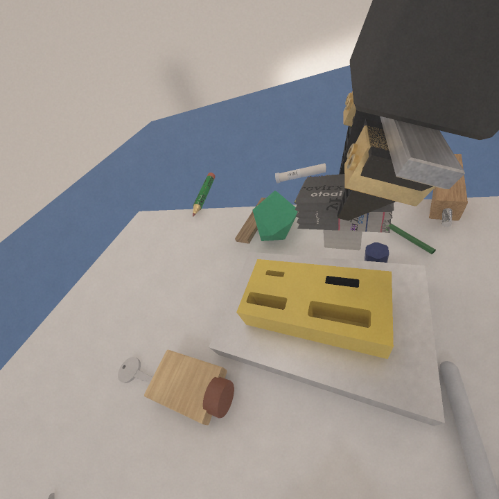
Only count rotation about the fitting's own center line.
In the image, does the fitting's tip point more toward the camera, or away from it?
away
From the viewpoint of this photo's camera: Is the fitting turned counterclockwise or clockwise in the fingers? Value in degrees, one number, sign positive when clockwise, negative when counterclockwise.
7
